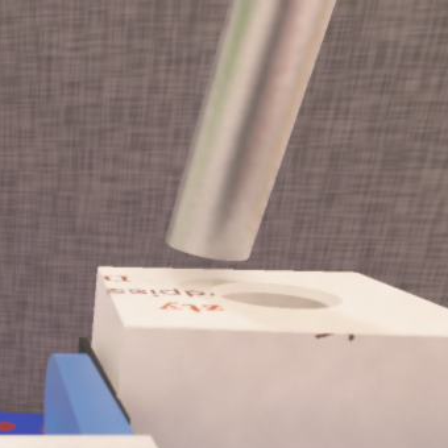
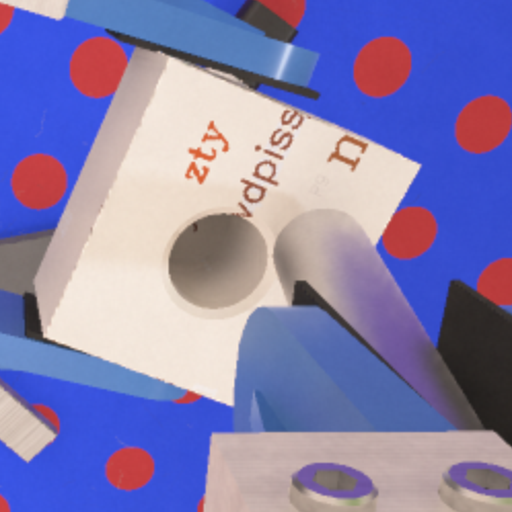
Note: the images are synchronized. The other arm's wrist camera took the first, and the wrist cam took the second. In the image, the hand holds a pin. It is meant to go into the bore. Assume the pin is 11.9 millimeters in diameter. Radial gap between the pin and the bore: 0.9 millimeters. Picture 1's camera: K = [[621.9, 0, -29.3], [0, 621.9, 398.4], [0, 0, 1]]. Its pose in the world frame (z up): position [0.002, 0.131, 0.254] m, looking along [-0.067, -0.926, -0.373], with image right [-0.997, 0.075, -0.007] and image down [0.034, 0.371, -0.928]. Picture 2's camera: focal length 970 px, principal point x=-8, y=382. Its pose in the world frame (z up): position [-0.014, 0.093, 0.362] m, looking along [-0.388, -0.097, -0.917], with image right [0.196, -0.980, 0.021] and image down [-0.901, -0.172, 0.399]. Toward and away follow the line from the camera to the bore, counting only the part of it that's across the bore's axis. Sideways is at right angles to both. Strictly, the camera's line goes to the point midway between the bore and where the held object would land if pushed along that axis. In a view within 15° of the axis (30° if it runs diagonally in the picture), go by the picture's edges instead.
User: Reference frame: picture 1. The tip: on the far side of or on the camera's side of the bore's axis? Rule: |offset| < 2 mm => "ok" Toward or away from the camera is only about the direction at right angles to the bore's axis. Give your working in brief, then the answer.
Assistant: Picture 1: tip at x=206, y=248, bore at x=274, y=294
Picture 2: tip at x=319, y=252, bore at x=220, y=264
Let g be the gap along the axis, d the offset away from picture 1's camera, and s the offset to the right in picture 1
s ≈ -9.8 mm
In picture 1 it looks 5.7 mm out along the axis: 0.98 g + 0.19 d + 0.01 s = 5.7
In picture 2 it looks 6.5 mm out along the axis: 0.37 g + 0.91 d + 0.18 s = 6.5
Solving: g = 4.5 mm, d = 7.2 mm
Answer: Far side

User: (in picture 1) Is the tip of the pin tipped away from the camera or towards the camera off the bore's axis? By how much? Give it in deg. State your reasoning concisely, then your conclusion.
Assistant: If it were straight, the pin would be seen about 82° from end-on
It's seen about 78° from end-on
Its back end leans 82 - 78 = 4° towards the camera, so its tip points away from the camera
Answer: Away, 4 deg

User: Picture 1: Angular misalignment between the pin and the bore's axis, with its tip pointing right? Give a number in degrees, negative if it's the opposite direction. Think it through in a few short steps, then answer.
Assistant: Tip at x=206, y=248
20 mm back along its center line: x=252, y=97
If it were straight, that would be at x=227, y=96
The difference has a component of 24.9 px right
At about 8.12 px/mm, that's 24.9 / 8.12 = 3.1 mm
Its back end leans asin(3.1 / 20) = 9° that way, so its tip points left
Answer: -9
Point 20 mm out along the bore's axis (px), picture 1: x=305, y=131
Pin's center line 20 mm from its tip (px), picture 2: x=349, y=315
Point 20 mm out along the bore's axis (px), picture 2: x=259, y=315
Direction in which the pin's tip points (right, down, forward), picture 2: [0.13, -0.48, 0.87]
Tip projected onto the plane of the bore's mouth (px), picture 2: x=309, y=242
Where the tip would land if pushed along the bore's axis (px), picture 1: x=201, y=279

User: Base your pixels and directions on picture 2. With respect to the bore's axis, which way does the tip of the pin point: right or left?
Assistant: Right

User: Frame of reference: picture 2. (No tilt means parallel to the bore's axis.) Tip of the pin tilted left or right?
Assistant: Right
